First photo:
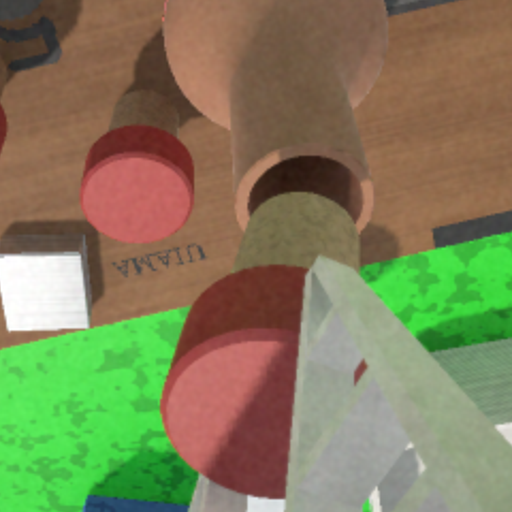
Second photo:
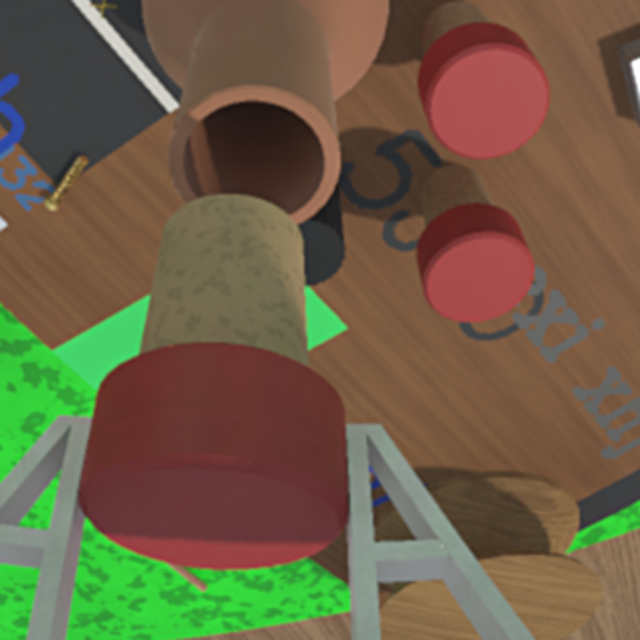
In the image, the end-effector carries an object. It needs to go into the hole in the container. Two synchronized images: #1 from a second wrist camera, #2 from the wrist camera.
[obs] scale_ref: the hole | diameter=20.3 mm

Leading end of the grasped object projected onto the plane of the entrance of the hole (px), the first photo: (293, 188)
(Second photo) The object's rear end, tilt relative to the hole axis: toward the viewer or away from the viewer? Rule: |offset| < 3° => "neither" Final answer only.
Away
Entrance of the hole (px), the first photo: (306, 204)
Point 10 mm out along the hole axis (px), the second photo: (251, 202)
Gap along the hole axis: 14.9 mm
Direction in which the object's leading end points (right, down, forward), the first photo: [0.05, -0.48, 0.88]
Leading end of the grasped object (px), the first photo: (301, 241)
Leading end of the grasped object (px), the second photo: (232, 244)
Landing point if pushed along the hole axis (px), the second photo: (238, 185)
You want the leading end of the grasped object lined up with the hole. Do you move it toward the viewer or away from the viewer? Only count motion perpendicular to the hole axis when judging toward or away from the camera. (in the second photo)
Toward
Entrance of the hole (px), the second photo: (253, 164)
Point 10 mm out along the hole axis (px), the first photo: (312, 239)
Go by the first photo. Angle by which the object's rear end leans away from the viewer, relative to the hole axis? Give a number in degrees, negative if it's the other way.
-7
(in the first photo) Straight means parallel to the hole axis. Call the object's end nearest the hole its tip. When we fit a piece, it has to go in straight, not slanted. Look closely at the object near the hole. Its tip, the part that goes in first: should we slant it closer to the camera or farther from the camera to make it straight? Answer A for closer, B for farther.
A
